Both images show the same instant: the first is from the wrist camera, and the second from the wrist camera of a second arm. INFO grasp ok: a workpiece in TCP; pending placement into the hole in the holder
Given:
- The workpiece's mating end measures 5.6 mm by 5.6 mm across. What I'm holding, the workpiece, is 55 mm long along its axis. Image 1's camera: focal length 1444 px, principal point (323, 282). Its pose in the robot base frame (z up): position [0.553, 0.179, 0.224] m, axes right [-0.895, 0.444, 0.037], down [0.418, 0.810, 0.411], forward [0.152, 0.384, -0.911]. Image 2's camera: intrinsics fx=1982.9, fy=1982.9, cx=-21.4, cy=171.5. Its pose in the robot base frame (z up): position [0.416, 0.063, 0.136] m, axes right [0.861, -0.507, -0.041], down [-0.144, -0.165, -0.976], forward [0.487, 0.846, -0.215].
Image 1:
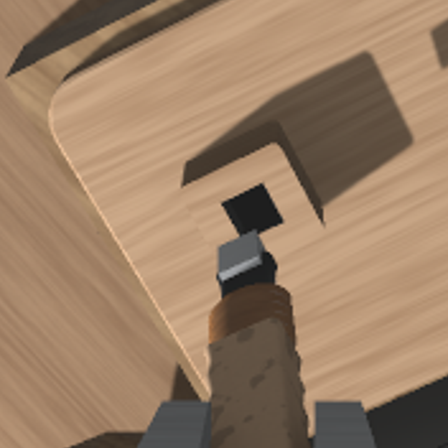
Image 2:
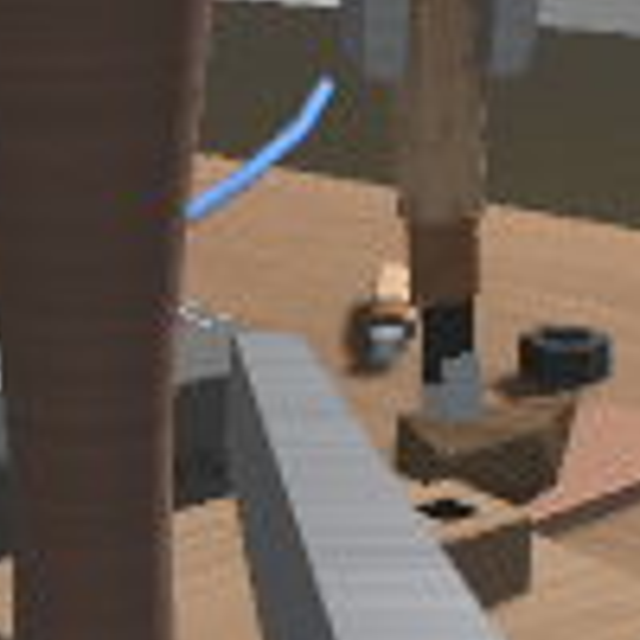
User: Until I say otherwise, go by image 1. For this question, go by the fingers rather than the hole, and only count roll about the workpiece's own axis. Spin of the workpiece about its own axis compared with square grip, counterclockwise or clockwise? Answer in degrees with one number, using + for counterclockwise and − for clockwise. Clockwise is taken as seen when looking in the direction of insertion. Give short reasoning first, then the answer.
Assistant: Across its leading end, its midline runs from (226, 262) to (264, 245)
Square in the fingers, that would run from (224, 254) to (266, 253)
So it's rolled about 24° counterclockwise
Answer: 24
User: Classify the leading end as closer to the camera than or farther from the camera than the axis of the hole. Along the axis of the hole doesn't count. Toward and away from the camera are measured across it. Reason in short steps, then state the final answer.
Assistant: Image 1: leading end at (245, 254), hole at (252, 212)
Image 2: leading end at (452, 415), hole at (447, 510)
Let g be the gap along the axis, d the offset away from image 1's camera, and s the offset to the right in image 1
s ≈ -0.9 mm
In image 1 it looks 5.5 mm out along the axis: 0.37 g + 0.93 d + 0.01 s = 5.5
In image 2 it looks 12.1 mm out along the axis: 0.93 g + 0.36 d - 0.1 s = 12.1
Solving: g = 12.6 mm, d = 0.9 mm
Answer: farther
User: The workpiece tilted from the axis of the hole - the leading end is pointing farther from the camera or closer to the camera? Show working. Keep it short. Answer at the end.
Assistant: Leading end at (245, 254)
30 mm back along its center line: (254, 371)
If it were straight, that would be at (242, 357)
The difference has a component of 13.8 px farther from the camera
At about 7.78 px/mm, that's 13.8 / 7.78 = 1.8 mm
Its rear end leans asin(1.8 / 30) = 3° that way, so its leading end points closer to the camera
Answer: closer
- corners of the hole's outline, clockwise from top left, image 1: (222, 203), (262, 183), (283, 221), (243, 240)
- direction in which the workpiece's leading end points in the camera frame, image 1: [-0.08, -0.46, 0.88]
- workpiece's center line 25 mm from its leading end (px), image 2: (442, 227)
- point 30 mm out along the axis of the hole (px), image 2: (449, 289)
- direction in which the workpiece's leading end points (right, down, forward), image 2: [0.09, 0.98, 0.16]
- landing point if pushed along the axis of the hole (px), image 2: (451, 506)
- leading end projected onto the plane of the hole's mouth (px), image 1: (246, 219)
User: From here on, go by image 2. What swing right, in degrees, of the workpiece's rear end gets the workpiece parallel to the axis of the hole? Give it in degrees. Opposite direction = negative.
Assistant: 3
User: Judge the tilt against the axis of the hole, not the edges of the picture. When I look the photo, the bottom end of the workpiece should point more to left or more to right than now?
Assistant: left
